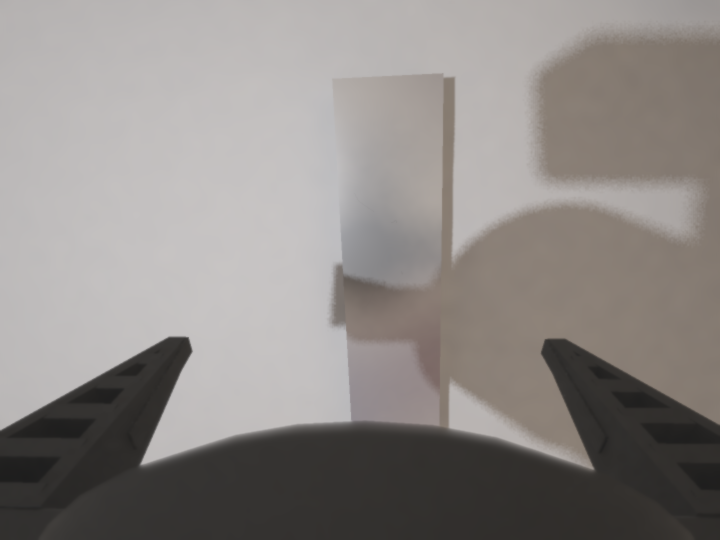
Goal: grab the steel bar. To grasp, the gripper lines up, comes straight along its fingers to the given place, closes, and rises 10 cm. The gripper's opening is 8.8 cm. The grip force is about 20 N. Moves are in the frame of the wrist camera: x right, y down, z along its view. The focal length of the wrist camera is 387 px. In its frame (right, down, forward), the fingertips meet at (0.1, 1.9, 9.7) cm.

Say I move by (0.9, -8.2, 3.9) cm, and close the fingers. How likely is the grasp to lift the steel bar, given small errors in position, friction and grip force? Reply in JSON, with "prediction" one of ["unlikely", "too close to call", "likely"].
{"prediction": "unlikely"}

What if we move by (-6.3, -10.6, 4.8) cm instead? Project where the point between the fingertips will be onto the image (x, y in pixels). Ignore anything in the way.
(196, 37)

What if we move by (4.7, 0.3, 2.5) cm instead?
(513, 340)

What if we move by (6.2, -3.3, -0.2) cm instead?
(620, 209)

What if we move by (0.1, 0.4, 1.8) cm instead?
(366, 347)
